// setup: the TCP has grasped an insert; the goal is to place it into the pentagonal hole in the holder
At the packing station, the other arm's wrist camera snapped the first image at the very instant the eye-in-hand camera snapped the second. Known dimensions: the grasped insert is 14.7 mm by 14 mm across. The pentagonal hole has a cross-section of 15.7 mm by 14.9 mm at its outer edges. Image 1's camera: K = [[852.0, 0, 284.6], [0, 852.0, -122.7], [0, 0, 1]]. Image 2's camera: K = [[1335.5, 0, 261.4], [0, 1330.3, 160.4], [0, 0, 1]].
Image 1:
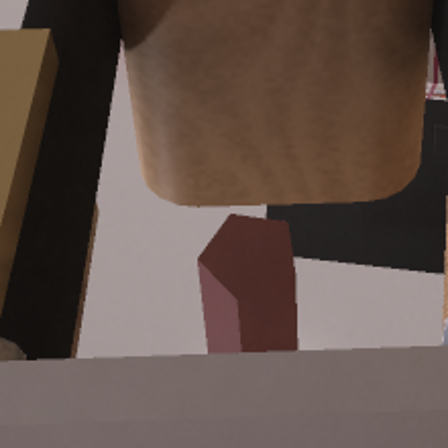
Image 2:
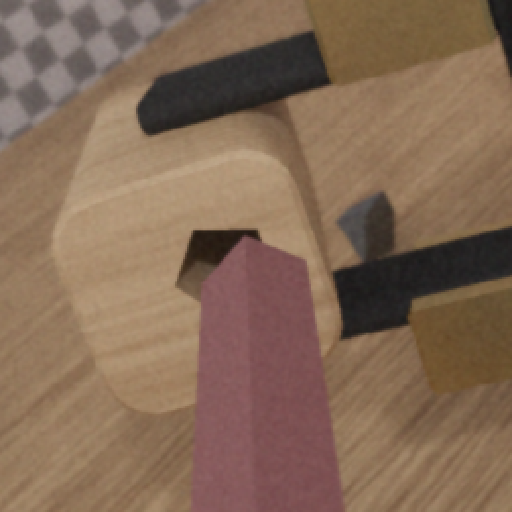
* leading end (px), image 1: (249, 252)
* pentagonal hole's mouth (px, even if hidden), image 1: (268, 128)
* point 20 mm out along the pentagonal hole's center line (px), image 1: (271, 223)
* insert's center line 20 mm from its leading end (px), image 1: (255, 336)
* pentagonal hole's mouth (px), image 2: (225, 270)
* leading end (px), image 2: (258, 287)
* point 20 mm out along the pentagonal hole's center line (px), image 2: (225, 323)
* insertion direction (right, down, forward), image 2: [-0.02, -0.29, 0.96]
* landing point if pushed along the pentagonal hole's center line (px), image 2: (255, 239)
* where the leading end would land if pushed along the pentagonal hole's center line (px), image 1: (244, 160)
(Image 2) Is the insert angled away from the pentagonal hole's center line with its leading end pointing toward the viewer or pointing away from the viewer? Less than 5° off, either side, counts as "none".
none
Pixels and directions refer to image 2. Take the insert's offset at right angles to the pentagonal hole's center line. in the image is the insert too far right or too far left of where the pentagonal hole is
too far right
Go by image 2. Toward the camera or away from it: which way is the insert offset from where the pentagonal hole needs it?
Toward
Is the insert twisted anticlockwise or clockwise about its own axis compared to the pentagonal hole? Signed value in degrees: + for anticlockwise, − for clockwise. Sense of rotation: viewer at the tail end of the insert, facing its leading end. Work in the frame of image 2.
-23
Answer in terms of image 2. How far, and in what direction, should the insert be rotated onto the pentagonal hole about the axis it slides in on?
23 degrees counterclockwise
